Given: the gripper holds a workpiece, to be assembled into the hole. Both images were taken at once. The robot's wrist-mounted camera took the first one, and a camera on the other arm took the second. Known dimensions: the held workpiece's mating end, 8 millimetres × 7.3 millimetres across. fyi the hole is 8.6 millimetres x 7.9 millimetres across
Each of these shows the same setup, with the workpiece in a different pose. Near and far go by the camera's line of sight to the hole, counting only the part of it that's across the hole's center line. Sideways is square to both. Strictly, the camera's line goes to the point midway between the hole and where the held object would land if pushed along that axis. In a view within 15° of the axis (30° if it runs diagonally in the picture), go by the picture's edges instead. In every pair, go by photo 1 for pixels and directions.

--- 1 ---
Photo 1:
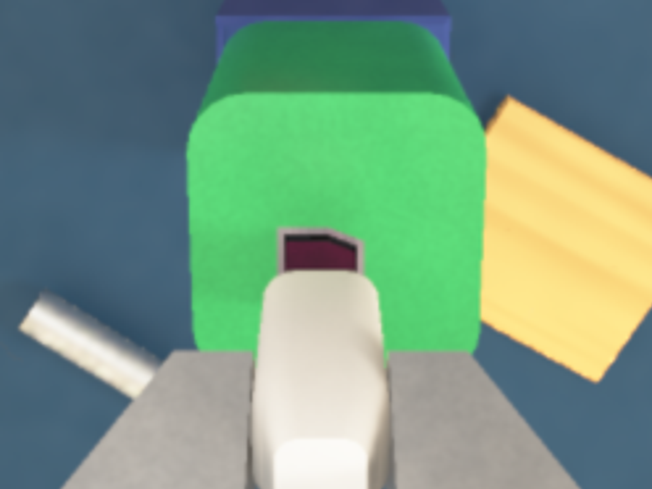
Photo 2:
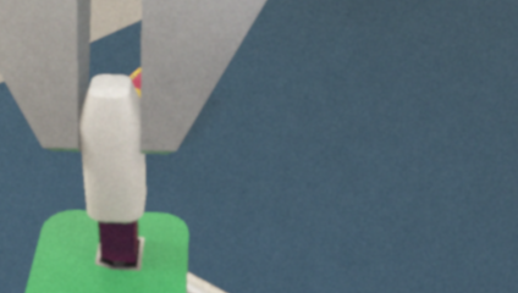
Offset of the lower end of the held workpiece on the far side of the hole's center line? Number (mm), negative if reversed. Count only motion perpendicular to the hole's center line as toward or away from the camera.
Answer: 0.0
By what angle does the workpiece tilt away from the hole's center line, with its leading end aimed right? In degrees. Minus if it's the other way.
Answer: 0
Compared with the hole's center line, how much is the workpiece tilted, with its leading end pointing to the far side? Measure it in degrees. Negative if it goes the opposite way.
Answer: 0
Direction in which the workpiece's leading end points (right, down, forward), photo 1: [0.00, -0.28, 0.96]

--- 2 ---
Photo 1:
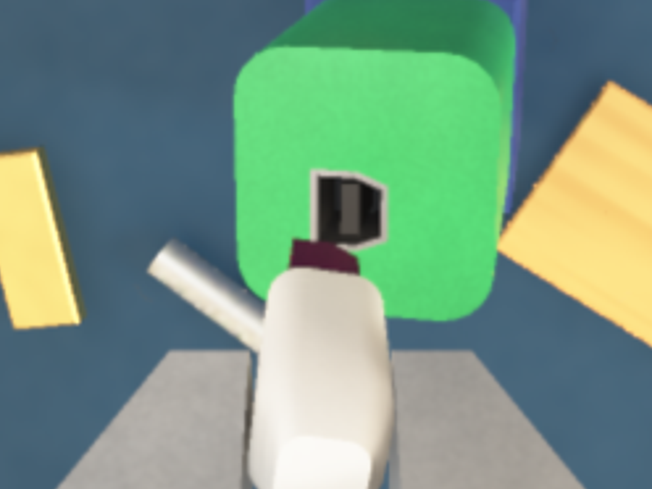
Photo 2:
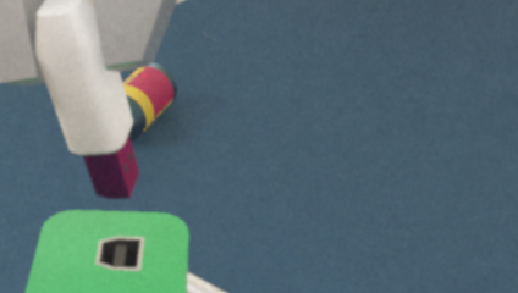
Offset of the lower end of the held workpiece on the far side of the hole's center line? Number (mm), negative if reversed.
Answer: +1.5
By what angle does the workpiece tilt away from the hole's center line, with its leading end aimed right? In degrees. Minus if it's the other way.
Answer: -11
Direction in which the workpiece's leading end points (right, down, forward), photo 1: [0.00, -0.28, 0.96]
